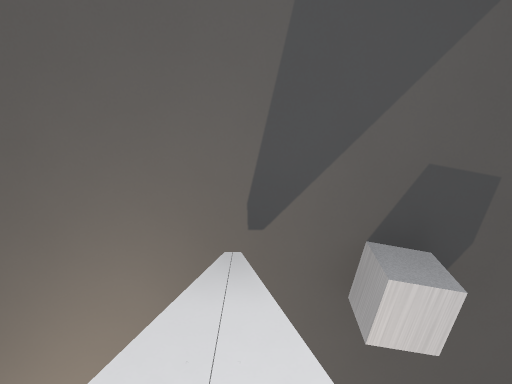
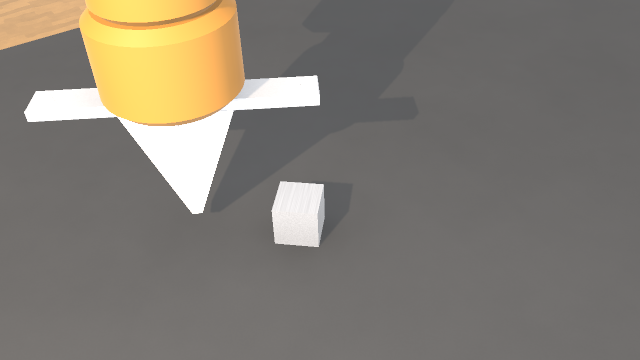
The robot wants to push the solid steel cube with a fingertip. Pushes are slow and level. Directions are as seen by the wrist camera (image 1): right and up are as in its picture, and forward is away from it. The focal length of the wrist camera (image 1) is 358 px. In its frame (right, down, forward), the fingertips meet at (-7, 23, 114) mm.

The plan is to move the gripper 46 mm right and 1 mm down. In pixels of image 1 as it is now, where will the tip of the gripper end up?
(380, 267)

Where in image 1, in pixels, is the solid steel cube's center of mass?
(400, 295)

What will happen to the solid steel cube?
It slides, and turns clockwise by about 20° (seen from above).
